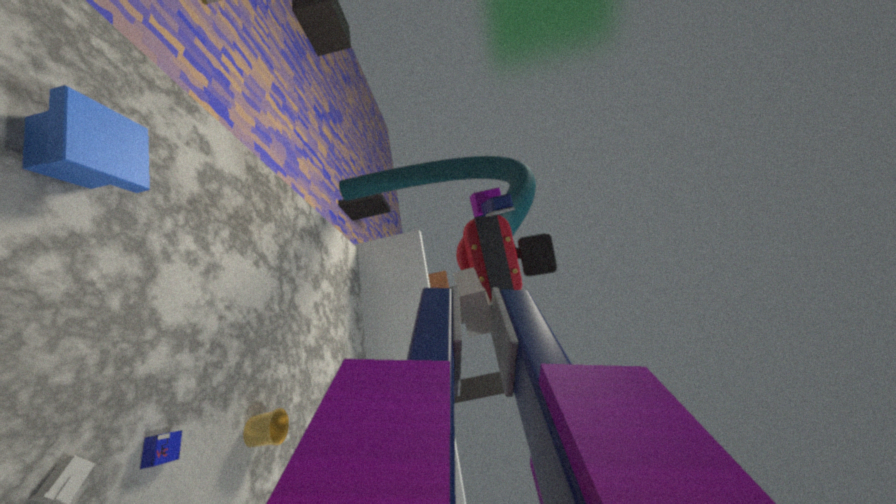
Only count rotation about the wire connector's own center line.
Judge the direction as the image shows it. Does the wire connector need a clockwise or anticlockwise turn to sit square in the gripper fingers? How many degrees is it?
Clockwise, 15°

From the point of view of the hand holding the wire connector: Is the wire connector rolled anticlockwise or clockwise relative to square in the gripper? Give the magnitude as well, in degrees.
Anticlockwise, 15°

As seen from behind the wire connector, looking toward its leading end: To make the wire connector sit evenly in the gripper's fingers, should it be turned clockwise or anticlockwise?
Clockwise

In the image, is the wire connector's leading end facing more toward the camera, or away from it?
Away
